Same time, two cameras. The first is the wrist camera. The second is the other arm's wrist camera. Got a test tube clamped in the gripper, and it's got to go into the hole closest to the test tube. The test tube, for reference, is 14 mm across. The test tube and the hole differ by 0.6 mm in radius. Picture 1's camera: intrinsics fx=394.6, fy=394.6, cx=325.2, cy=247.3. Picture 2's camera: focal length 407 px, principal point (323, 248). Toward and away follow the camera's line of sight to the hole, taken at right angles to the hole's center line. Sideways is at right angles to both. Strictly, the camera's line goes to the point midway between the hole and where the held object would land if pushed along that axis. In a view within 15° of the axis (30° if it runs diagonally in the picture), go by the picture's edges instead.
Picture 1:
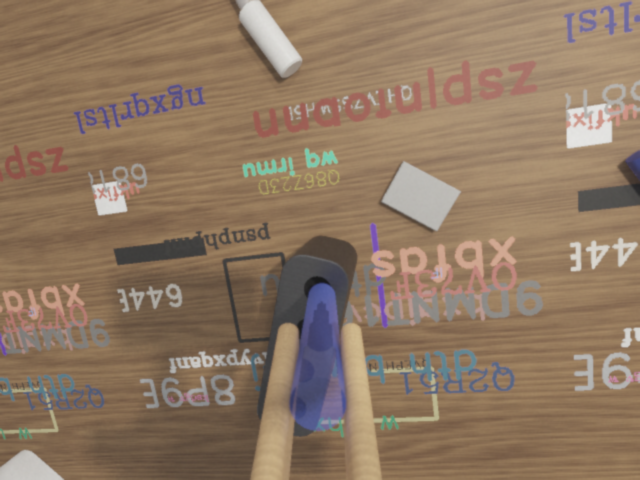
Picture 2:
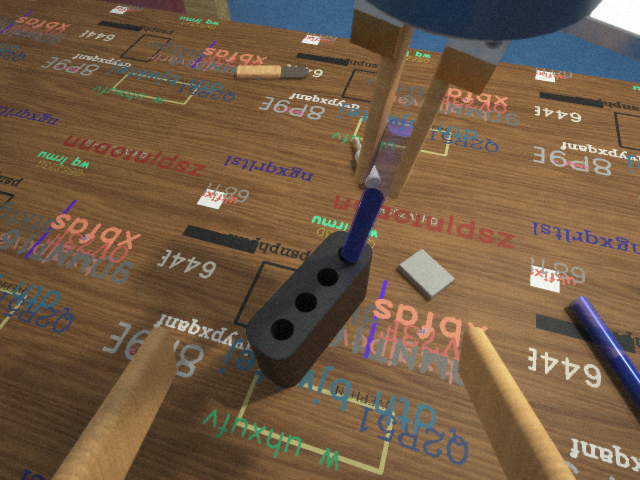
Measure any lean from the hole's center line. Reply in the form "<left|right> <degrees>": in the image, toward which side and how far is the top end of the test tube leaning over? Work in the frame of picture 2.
right 10.2

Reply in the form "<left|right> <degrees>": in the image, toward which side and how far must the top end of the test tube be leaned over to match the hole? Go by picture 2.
left 10.2

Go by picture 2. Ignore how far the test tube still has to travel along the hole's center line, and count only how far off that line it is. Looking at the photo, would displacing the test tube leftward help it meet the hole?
Yes

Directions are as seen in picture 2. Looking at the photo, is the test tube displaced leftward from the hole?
No

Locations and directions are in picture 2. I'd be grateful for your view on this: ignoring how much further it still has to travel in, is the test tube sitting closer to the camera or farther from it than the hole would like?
closer

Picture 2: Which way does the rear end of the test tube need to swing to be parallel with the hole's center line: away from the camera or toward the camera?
toward
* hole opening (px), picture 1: (317, 289)
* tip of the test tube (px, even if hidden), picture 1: (321, 296)
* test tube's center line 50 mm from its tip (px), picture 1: (320, 326)
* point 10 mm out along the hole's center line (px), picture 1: (314, 295)
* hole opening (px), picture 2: (347, 253)
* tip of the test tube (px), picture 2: (350, 254)
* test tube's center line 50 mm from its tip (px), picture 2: (368, 208)
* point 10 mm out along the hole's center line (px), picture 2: (348, 245)
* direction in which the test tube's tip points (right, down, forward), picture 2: [-0.17, 0.58, 0.80]
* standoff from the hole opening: 3 mm
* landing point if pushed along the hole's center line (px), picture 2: (350, 257)
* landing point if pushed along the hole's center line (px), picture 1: (323, 294)

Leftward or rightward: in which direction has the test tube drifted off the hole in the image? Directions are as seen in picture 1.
Rightward
